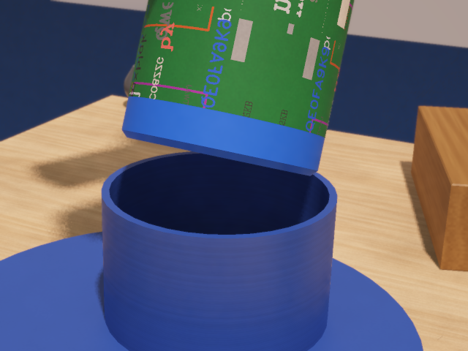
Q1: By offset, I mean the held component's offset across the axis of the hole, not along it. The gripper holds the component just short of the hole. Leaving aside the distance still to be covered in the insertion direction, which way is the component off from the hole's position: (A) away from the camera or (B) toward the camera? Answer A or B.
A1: B

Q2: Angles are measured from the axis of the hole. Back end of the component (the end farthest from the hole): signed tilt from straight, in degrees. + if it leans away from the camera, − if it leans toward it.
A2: 19°

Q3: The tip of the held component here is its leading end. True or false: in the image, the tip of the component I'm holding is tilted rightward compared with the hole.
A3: False
